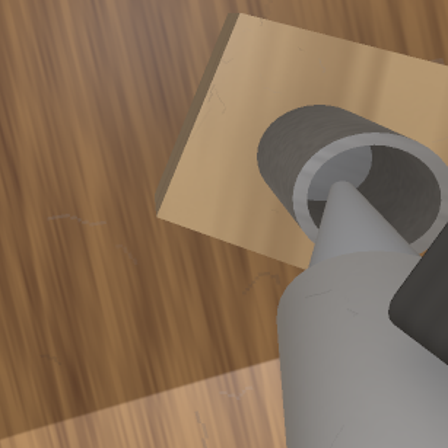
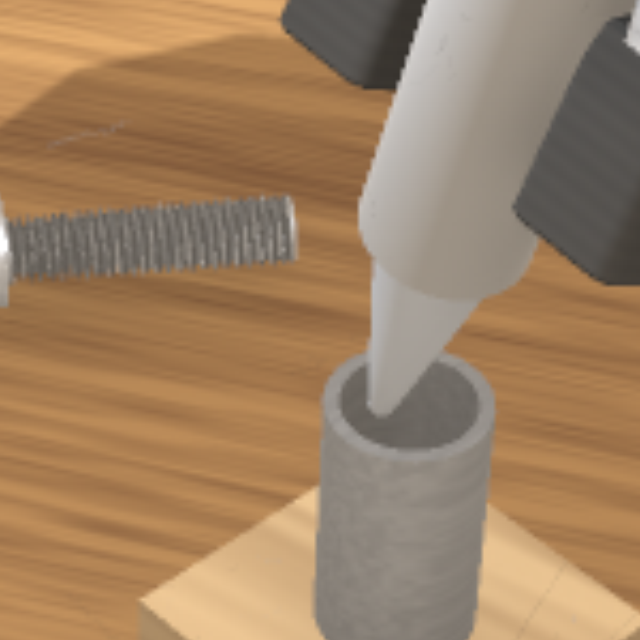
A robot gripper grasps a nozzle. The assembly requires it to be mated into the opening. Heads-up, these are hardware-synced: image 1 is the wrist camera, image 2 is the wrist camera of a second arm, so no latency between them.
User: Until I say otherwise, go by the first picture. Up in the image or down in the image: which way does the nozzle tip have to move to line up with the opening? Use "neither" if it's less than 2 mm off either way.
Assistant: neither
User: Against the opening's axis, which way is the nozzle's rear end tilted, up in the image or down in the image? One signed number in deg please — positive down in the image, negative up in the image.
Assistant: 14
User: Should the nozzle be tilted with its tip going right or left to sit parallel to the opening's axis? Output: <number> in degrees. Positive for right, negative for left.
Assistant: -5
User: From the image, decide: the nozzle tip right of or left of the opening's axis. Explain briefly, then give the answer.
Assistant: Tip at (342, 190), opening at (371, 199)
Gap along the axis ≈ 1.5 mm
Pushed straight in, it lands at (338, 187)
Its miss has a component of 34.7 px left
Scale that way ≈ 10.79 px/mm
Offset = 34.7 / 10.79 = 3.2 mm
Answer: left
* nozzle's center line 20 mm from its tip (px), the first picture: (371, 295)
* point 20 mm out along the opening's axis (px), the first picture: (447, 258)
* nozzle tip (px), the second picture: (380, 405)
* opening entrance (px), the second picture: (409, 402)
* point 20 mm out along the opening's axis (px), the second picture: (422, 222)
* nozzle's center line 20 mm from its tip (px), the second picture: (433, 263)
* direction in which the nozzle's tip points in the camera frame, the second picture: [-0.20, 0.60, 0.78]
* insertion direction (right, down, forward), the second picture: [-0.03, 0.76, 0.65]
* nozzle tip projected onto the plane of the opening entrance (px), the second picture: (379, 418)
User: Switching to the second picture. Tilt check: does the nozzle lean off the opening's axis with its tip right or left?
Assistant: left
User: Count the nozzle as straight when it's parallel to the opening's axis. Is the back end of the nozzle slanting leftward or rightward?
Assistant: It slants rightward.
